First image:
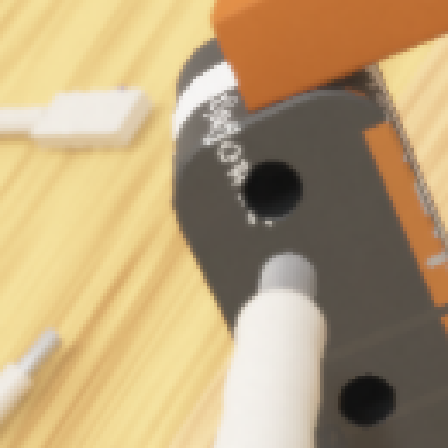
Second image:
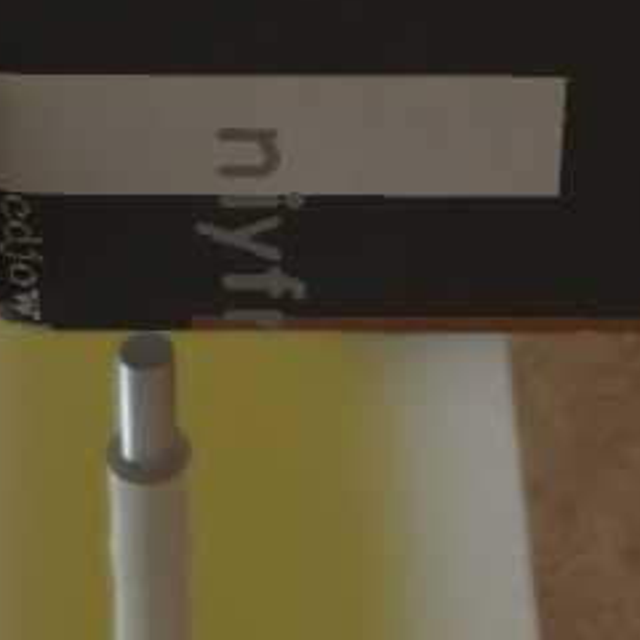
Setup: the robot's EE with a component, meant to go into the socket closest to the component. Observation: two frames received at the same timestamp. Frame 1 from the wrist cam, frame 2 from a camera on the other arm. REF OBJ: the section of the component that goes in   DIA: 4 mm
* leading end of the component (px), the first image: (288, 278)
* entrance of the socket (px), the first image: (272, 190)
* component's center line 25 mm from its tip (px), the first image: (267, 431)
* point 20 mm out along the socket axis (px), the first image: (282, 291)
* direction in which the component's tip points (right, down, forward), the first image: [0.09, -0.48, 0.87]
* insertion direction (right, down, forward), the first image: [-0.01, -0.49, 0.87]
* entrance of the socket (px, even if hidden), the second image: (87, 237)
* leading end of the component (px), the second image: (146, 350)
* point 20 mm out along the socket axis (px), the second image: (106, 470)
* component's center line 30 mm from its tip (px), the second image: (154, 634)
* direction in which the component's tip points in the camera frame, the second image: [0.04, -0.89, -0.46]
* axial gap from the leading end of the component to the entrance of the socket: 9.7 mm
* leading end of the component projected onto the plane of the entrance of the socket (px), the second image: (138, 233)
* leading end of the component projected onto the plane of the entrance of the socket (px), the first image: (283, 231)

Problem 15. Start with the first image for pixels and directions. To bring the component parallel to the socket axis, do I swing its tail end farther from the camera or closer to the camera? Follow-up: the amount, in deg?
farther, 1 deg

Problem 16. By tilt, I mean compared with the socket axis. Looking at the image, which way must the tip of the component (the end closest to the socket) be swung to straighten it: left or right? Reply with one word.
left

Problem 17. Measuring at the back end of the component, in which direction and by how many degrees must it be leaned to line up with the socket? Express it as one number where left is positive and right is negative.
-5°

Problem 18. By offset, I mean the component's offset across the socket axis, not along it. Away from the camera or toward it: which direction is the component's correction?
Toward the camera.

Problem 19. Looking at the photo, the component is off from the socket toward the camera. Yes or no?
No

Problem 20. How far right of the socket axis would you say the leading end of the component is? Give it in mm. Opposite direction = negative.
0.6

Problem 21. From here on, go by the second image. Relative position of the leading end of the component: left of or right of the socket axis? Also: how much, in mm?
right, 3.4 mm

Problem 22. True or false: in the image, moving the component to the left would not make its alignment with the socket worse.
True
